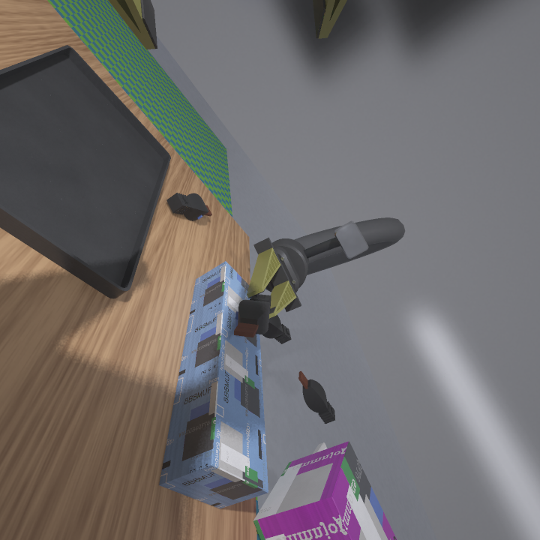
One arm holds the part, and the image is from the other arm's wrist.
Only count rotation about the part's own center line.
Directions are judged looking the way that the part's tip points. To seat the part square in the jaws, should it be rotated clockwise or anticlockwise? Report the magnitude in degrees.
Clockwise, 30°
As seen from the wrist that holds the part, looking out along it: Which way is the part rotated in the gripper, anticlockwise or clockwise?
Anticlockwise
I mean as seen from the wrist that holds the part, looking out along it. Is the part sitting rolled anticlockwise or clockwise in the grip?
Anticlockwise
